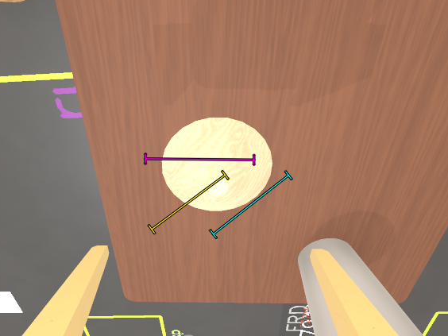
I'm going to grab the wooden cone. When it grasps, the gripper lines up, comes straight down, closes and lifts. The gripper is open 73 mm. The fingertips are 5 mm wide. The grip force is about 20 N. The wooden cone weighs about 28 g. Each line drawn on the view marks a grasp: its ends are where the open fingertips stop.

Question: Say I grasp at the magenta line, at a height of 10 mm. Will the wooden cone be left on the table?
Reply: Yes.
